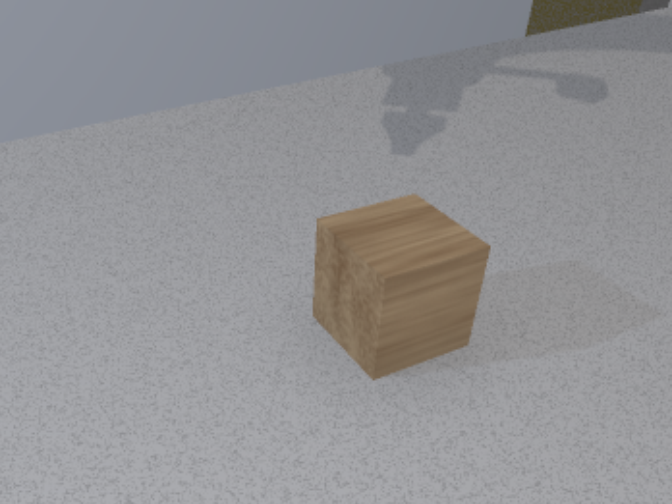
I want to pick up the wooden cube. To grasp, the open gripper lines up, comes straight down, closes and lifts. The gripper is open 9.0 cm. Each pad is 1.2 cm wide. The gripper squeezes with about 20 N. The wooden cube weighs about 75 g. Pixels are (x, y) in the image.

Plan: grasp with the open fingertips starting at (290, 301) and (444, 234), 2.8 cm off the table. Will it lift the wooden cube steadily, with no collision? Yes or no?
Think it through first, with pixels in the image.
Way in: clear.
The fingers overlap it by 2.2 cm from their tips.
Width at the pads: 5.1 cm
Once gripped, the pads press on it about 5° from head-on.
Weight: about 75 g
Center of mass: (394, 283), 1.3 cm horizontally from the middle of where it's gripped
The pads can hold that.
Answer: Yes
